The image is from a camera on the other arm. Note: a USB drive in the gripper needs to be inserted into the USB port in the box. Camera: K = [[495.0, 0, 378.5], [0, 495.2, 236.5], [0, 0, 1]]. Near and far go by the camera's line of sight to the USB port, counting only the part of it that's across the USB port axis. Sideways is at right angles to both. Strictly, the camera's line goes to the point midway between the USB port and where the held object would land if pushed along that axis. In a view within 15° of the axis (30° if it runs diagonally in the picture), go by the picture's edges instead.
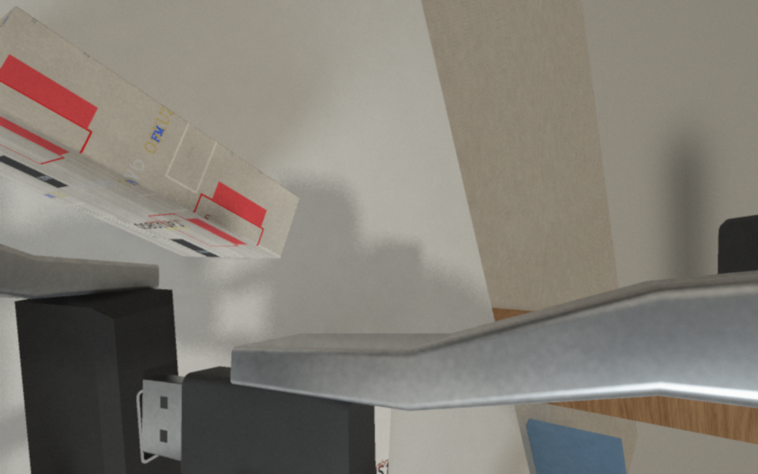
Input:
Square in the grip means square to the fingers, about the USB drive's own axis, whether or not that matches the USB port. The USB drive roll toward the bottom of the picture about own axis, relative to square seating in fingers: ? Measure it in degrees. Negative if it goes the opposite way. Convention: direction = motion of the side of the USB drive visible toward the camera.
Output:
0
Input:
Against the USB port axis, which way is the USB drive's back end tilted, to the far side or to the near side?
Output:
near side
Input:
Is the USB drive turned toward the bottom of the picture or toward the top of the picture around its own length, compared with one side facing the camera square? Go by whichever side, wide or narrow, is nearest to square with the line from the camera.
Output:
down
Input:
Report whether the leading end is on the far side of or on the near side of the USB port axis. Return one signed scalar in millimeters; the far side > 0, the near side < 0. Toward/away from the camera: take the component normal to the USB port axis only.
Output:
-5.9
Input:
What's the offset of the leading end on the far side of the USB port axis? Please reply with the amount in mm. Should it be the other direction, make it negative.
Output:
-5.9
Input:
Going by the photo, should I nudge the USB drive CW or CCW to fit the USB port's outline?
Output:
Nudge it 9° CCW.
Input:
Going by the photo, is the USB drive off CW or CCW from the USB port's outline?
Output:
It's off 9° CW.
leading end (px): [153, 411]
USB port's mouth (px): [152, 422]
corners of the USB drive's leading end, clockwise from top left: [142, 378], [165, 373], [164, 444], [140, 452]
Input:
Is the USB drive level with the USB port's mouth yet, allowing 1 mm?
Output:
no
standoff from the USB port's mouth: 5.4 mm
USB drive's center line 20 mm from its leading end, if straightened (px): [245, 431]
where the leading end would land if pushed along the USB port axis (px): [131, 407]
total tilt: 5 deg
